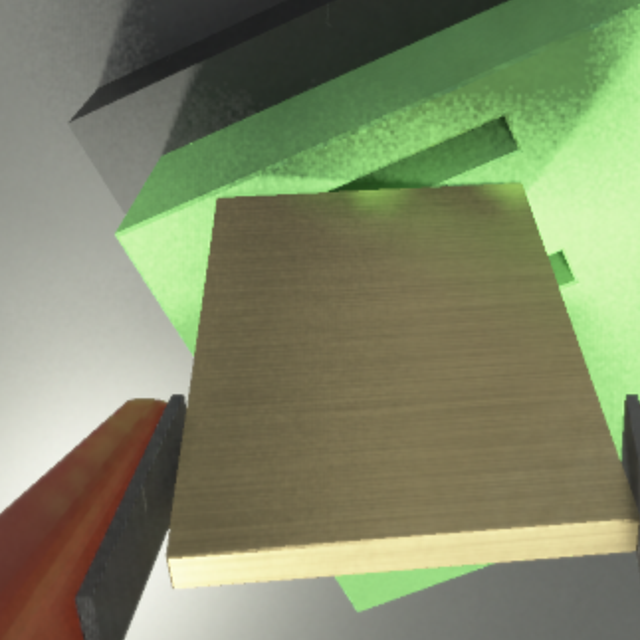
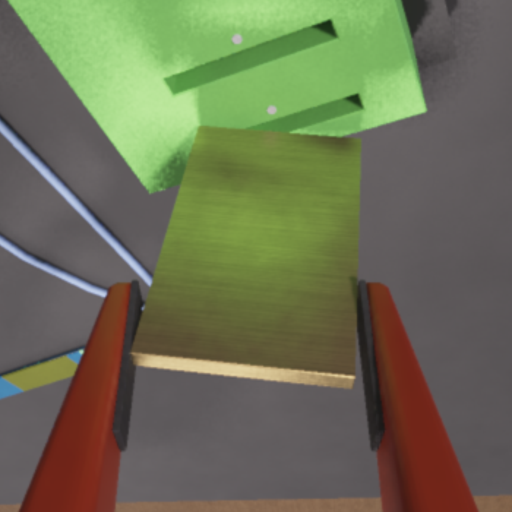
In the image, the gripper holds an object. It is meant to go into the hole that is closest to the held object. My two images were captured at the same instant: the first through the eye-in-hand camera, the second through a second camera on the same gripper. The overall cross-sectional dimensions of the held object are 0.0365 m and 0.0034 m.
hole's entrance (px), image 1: [370, 193]
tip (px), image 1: [372, 202]
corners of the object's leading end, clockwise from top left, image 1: [216, 196], [521, 182], [521, 207], [220, 222]
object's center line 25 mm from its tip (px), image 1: [383, 305]
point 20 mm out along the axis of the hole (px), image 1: [361, 260]
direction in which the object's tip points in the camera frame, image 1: [-0.13, -0.57, 0.81]
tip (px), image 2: [278, 137]
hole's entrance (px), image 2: [280, 127]
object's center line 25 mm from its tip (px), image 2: [266, 211]
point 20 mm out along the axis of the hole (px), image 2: [280, 188]
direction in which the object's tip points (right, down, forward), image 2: [0.13, -0.72, 0.68]
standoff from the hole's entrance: 3.3 mm
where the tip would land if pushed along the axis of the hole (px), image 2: [279, 128]
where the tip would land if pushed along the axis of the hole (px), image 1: [373, 192]
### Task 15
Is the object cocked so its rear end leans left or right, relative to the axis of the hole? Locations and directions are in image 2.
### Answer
left
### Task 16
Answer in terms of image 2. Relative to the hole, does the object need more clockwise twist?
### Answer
No.
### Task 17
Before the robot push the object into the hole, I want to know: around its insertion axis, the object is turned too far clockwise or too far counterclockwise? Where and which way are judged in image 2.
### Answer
Too far clockwise
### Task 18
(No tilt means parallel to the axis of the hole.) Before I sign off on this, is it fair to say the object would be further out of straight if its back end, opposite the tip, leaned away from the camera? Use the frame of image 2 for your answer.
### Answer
No
